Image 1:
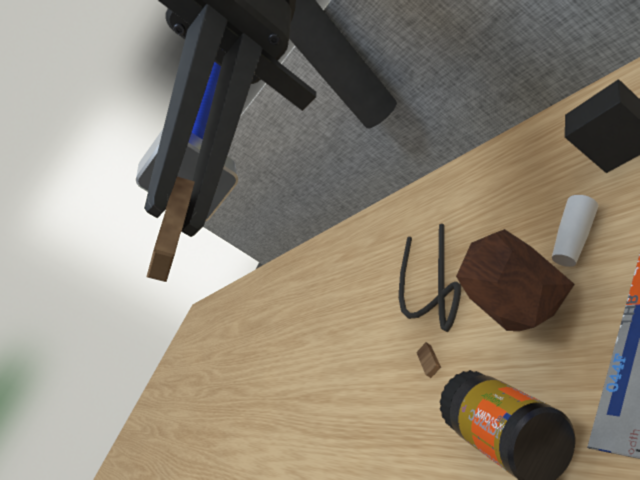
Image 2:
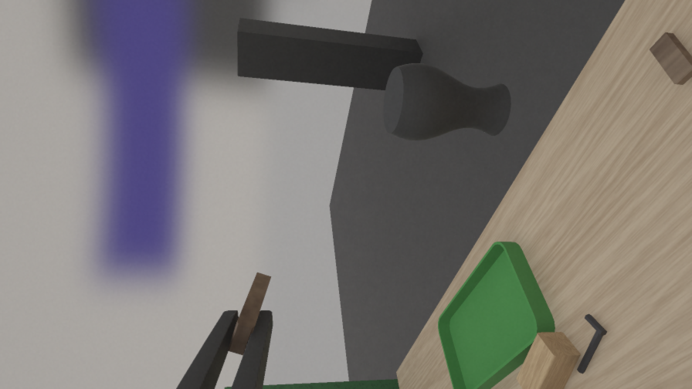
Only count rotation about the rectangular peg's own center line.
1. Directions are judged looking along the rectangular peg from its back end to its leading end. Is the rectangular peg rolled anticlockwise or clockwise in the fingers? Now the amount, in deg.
Clockwise, 20°
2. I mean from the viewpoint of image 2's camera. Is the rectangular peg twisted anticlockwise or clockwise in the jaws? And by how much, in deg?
Clockwise, 20°
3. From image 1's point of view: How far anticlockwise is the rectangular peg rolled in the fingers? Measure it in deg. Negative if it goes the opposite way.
20
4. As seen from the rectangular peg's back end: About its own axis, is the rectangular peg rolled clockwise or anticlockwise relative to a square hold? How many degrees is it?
Clockwise, 20°
